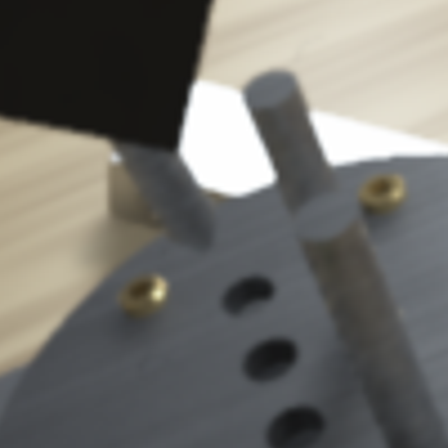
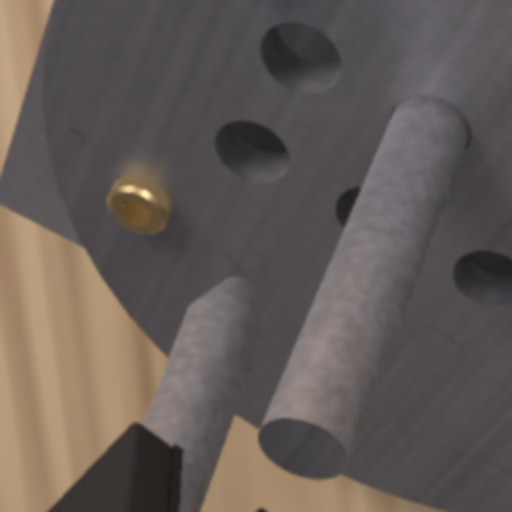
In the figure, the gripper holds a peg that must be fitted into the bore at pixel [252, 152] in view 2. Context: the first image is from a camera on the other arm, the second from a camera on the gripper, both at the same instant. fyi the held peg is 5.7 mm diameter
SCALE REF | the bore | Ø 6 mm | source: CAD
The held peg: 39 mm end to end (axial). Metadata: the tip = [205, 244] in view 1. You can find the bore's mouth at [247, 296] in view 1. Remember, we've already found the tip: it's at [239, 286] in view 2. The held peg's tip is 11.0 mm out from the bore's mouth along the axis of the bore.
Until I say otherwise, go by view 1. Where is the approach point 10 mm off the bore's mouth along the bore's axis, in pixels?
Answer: [216, 226]
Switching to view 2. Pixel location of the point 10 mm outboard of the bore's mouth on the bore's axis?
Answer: [207, 242]
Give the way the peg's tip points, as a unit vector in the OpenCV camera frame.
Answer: [0.27, -0.84, 0.46]
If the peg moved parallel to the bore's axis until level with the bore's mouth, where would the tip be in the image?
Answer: [285, 186]
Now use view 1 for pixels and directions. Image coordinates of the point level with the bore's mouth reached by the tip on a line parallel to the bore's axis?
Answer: [241, 322]
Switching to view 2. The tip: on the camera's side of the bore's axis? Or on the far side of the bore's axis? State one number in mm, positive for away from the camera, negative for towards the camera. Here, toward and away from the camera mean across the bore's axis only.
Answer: 1.7
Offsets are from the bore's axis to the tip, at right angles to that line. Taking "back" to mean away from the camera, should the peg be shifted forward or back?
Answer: forward
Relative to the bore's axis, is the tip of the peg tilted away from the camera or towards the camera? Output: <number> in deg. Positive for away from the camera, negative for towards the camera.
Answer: -5
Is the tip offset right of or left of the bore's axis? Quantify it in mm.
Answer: Right, 3.4 mm
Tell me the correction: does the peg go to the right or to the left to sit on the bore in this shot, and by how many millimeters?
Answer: To the left, 3.4 millimeters
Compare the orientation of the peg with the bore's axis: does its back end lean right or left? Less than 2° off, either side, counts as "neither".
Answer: Right
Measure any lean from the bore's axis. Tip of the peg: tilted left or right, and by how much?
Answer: Left by 4°
